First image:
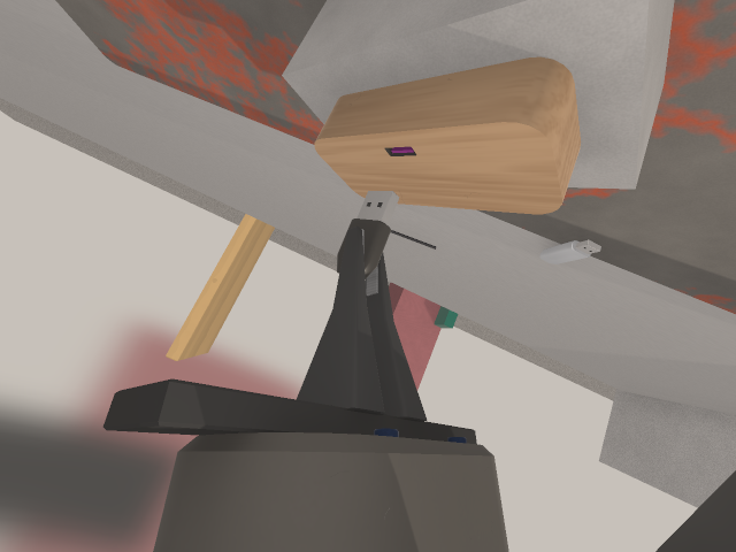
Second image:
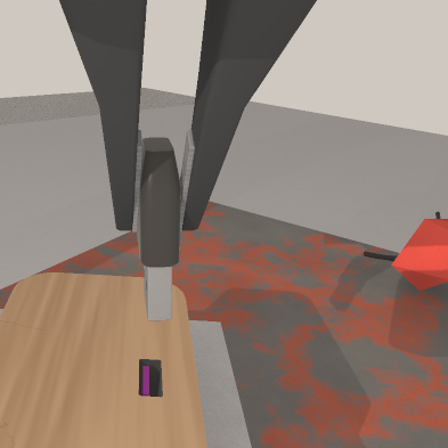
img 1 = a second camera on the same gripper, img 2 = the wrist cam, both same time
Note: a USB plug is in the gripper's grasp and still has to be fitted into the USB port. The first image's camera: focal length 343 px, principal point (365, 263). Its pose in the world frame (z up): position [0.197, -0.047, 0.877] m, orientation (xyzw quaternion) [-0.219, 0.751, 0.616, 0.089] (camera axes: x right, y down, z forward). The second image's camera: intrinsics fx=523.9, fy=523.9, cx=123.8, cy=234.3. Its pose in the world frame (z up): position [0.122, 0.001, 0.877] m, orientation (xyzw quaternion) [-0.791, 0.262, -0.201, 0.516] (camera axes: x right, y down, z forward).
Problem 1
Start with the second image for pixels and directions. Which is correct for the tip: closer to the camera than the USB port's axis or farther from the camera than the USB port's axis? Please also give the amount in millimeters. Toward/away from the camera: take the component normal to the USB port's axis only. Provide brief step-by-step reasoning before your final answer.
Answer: The second image: tip at (156, 305), USB port at (150, 376)
The first image: tip at (383, 193), USB port at (400, 151)
Let g be the gap along the axis, d the offset away from the second image's camera, and s the offset to the right in the second image
s ≈ 0.1 mm
In the second image it looks 13.8 mm out along the axis: 0.79 g + 0.61 d = 13.8
In the first image it looks 1.0 mm across the axis (right is positive): -0.76 d - 0.65 s = 1.0
Solving: g = 18.6 mm, d = -1.4 mm
Answer: 1.4 mm closer
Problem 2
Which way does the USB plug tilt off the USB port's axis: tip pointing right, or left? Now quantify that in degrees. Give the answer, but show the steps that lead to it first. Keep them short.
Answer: Tip at (156, 305)
30 mm back along its center line: (157, 156)
If it were straight, that would be at (169, 157)
The difference has a component of 11.7 px left
At about 5.69 px/mm, that's 11.7 / 5.69 = 2.1 mm
Its tail end leans asin(2.1 / 30) = 4° that way, so its tip points right
Answer: 4° right
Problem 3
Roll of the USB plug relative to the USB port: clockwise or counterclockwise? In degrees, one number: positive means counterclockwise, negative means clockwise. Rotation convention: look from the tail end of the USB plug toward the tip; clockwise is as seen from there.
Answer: 4
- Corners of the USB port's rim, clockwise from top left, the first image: (384, 148), (411, 146), (417, 155), (390, 156)
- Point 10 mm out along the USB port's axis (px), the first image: (389, 174)
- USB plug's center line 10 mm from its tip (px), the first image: (373, 218)
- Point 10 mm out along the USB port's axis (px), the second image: (153, 337)
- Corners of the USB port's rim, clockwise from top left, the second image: (139, 358), (161, 360), (163, 397), (138, 395)
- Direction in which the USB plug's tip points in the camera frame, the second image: [0.02, 0.92, 0.38]
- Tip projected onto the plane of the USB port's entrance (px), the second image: (150, 381)
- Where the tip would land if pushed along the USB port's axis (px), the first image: (403, 151)
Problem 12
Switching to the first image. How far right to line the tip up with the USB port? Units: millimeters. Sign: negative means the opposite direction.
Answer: -1.0
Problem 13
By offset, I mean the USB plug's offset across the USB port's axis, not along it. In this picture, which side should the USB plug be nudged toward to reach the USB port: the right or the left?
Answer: It should be nudged toward the left.
